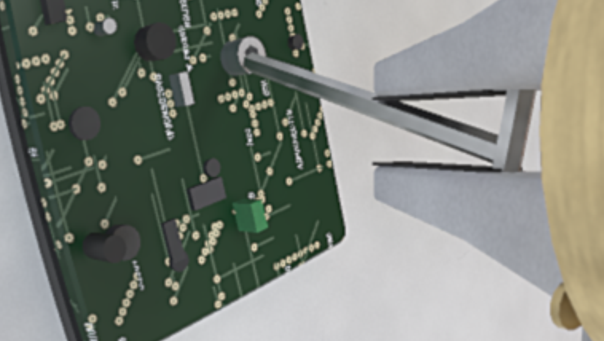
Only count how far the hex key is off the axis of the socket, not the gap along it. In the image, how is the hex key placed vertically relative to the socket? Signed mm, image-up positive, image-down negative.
-2 mm
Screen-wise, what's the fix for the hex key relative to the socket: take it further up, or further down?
Take it further up on the screen.
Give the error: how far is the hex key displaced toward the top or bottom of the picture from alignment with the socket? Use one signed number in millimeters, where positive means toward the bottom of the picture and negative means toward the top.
+2 mm
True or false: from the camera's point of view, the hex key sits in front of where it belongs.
True
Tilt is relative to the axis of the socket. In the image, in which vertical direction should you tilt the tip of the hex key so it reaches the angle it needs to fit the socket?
Down
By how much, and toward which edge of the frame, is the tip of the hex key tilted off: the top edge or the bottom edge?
13° toward the top edge
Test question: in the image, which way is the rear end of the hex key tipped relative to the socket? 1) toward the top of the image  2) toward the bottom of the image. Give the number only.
2
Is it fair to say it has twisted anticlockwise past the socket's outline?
No
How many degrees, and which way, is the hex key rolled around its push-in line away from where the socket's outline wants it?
14° clockwise.
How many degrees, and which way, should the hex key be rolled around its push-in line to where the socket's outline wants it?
14° counterclockwise.
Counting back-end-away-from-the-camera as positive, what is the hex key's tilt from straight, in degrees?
-17 degrees
